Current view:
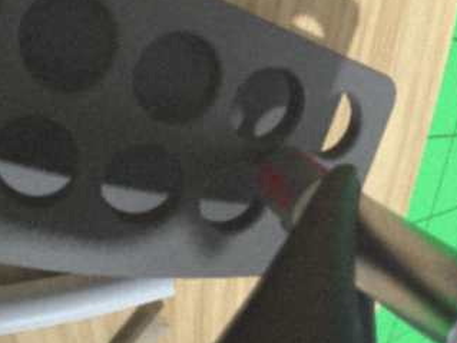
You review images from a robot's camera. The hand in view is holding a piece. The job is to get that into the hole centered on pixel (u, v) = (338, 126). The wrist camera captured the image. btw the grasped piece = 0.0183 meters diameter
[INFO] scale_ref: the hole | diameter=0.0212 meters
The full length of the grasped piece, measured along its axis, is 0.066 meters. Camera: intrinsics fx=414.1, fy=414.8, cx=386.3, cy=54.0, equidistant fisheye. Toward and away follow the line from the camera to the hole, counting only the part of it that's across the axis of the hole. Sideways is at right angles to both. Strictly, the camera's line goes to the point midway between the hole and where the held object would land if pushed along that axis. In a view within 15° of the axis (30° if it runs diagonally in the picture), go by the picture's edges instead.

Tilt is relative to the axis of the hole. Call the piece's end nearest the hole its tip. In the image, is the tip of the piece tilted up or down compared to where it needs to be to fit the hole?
up
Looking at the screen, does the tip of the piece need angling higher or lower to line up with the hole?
Lower
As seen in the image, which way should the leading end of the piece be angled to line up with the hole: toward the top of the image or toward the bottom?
bottom
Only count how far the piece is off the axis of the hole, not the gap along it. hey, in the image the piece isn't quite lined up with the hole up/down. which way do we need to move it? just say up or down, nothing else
up
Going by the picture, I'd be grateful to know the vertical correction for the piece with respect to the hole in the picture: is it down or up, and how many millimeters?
Up, 20.9 mm
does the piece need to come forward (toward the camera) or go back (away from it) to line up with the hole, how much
back, 10.3 mm
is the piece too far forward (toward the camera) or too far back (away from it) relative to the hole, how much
too far forward, 10.3 mm
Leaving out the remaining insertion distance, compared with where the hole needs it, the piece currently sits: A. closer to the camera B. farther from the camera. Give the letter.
A
